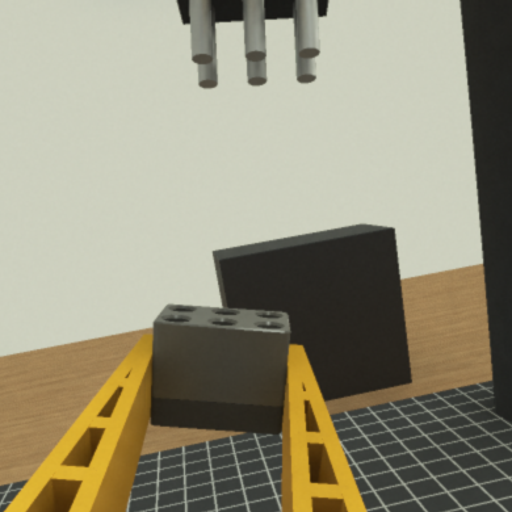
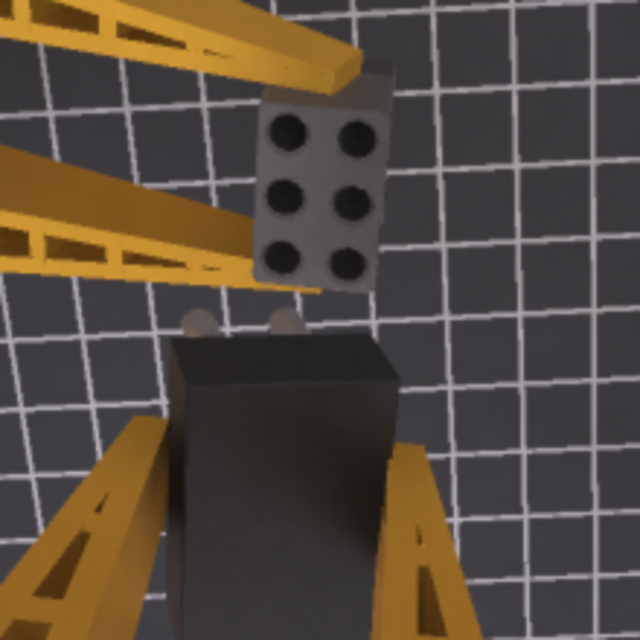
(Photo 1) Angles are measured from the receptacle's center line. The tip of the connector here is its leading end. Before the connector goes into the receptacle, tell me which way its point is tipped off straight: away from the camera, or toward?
Toward

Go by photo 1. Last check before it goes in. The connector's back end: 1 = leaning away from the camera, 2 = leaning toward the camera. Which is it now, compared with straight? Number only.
1

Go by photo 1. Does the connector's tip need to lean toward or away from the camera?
It needs to lean away from the camera.

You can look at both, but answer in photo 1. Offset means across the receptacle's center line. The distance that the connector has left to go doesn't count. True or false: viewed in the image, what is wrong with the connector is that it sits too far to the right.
True

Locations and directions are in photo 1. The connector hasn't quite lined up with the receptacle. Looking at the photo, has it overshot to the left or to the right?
It has overshot to the right.

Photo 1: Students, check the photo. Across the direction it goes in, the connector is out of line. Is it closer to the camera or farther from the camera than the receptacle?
Closer

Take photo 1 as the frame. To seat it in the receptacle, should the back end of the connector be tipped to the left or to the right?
right

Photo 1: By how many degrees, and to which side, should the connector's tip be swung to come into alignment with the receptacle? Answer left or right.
6 degrees, left
